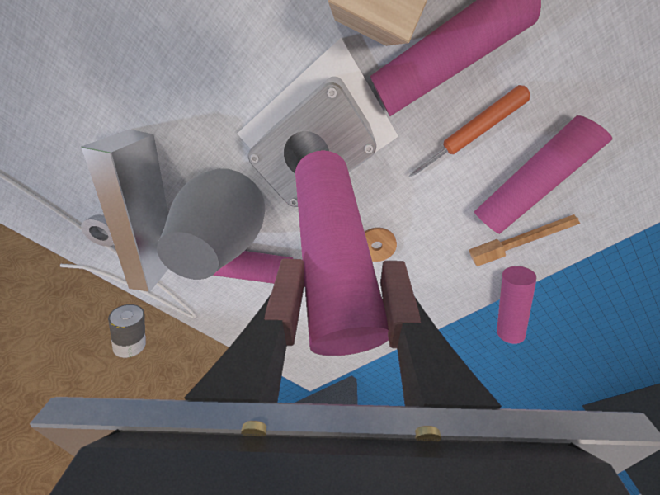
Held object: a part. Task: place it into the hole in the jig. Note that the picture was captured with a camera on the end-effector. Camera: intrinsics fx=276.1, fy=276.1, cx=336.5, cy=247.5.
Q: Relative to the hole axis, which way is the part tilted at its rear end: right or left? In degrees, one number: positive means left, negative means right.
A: -15
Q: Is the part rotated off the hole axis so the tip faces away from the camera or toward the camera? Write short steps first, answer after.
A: Tip at [321, 173]
50 mm back along its center line: [334, 248]
If it were straight, that would be at [312, 220]
The difference has a component of 24.4 px away from the camera
At about 2.09 px/mm, that's 24.4 / 2.09 = 11.7 mm
Its rear end leans asin(11.7 / 50) = 14° that way, so its tip points toward the camera
Answer: Toward
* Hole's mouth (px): [306, 155]
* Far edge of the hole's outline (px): [301, 176]
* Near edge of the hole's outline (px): [312, 132]
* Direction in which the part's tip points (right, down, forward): [-0.14, -0.79, 0.59]
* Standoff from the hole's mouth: 26.8 mm
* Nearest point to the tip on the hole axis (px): [300, 171]
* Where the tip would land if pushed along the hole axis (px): [324, 158]
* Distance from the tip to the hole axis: 11.1 mm
